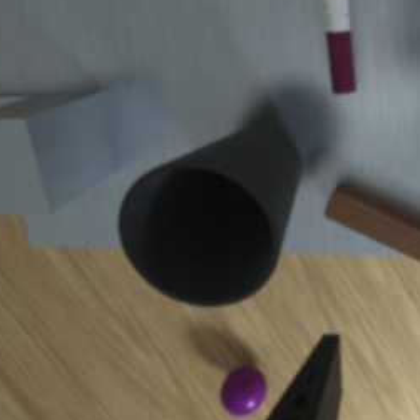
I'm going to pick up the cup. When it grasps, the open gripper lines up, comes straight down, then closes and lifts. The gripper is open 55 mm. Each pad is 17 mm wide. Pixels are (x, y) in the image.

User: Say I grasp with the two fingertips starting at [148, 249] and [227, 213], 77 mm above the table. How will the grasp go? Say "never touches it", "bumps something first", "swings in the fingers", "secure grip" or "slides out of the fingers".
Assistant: secure grip
